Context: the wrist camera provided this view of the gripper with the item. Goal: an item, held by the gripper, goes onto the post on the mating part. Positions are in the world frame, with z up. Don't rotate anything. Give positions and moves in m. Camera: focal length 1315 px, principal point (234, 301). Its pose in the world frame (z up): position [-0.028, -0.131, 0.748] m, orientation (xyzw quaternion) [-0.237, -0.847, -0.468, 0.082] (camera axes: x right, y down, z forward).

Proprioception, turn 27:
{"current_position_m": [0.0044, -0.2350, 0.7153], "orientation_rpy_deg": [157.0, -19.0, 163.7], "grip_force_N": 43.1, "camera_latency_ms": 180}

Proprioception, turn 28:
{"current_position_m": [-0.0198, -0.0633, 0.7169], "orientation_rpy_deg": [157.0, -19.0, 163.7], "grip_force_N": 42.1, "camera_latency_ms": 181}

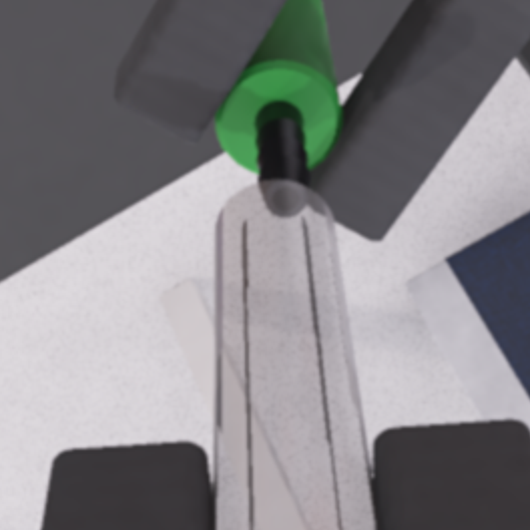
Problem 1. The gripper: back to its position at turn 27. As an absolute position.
[0.0044, -0.2350, 0.7153]

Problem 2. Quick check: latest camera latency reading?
181 ms

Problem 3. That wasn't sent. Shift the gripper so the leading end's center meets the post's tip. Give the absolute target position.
[-0.0216, -0.0563, 0.7096]

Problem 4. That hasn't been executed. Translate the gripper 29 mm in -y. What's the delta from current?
[0.0000, -0.0290, 0.0000]
